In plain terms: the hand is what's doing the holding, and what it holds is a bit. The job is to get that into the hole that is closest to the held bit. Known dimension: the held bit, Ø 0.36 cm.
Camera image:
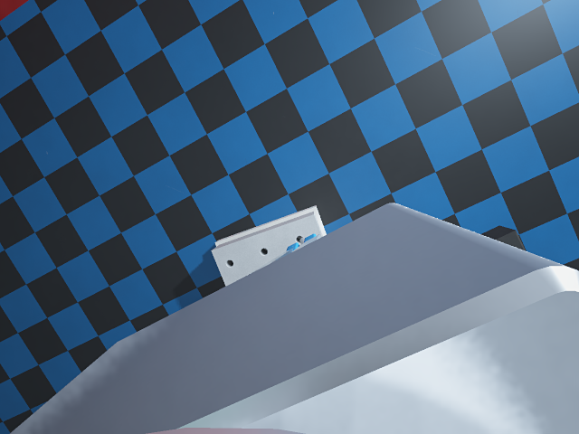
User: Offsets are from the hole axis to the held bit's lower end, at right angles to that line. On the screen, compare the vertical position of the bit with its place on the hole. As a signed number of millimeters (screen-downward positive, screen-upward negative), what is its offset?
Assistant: -3 mm
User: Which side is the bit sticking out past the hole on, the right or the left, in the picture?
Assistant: right
